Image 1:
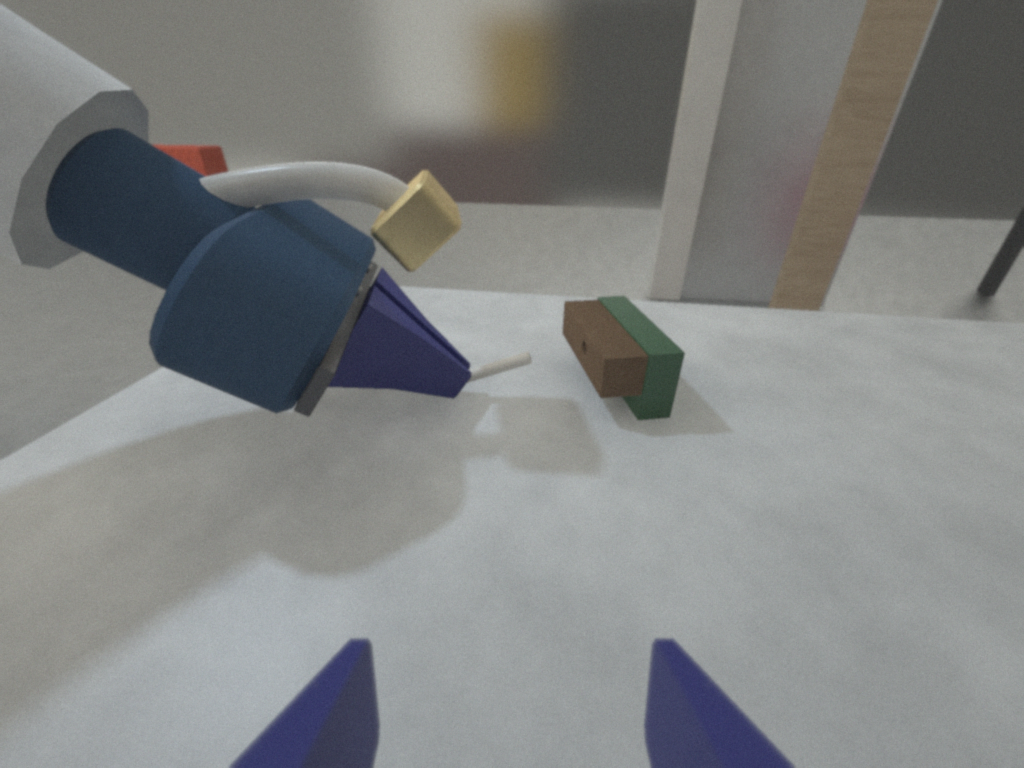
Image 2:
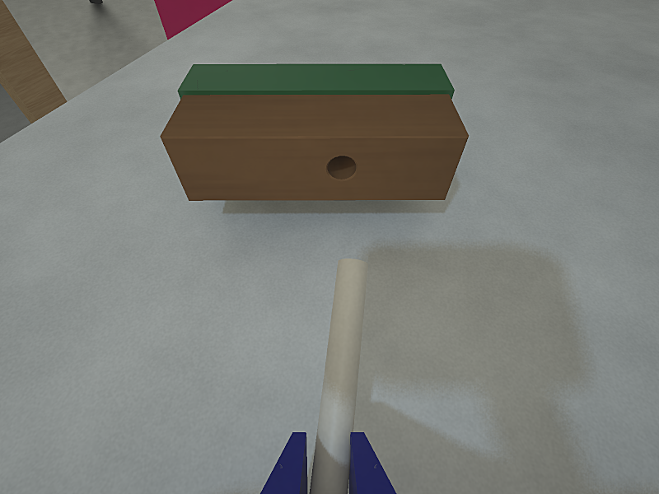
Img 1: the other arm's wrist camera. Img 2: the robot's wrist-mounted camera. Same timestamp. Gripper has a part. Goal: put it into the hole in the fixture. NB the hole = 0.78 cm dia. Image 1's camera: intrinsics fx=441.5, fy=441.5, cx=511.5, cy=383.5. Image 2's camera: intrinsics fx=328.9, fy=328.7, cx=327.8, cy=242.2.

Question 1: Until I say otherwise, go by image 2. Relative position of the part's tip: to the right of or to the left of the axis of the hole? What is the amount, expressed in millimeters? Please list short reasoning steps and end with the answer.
Tip at (353, 263), hole at (341, 168)
Gap along the axis ≈ 29.6 mm
Pushed straight in, it lands at (347, 176)
Its miss has a component of 5.2 px to the right
Scale that way ≈ 3.67 px/mm
Offset = 5.2 / 3.67 = 1.4 mm
Answer: right, 1.4 mm

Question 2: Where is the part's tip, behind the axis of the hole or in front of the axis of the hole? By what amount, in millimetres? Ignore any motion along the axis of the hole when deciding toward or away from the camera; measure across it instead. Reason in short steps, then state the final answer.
Image 2: tip at (353, 263), hole at (341, 168)
Image 1: tip at (530, 357), hole at (583, 348)
Let g be the gap along the axis, d the offset away from image 2's camera, and s the offset to the right in image 2
s ≈ 1.4 mm
In image 2 it looks 20.3 mm out along the axis: 0.62 g + 0.79 d - 0.01 s = 20.3
In image 1 it looks 28.2 mm out along the axis: 0.96 g + 0.11 d - 0.27 s = 28.2
Solving: g = 29.5 mm, d = 2.6 mm
Answer: behind, 2.6 mm

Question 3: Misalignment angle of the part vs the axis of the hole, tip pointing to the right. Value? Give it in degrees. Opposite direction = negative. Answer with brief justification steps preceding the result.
Tip at (353, 263)
30 mm back along its center line: (336, 415)
If it were straight, that would be at (362, 414)
The difference has a component of 27.0 px to the left
At about 5.72 px/mm, that's 27.0 / 5.72 = 4.7 mm
Its tail end leans asin(4.7 / 30) = 9° that way, so its tip points to the right
Answer: 9

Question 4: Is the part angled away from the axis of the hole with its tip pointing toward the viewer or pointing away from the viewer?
toward
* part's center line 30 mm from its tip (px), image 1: (477, 373)
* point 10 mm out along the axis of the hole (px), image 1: (565, 349)
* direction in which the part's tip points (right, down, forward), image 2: [0.13, -0.93, 0.34]
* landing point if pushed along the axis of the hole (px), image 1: (584, 353)
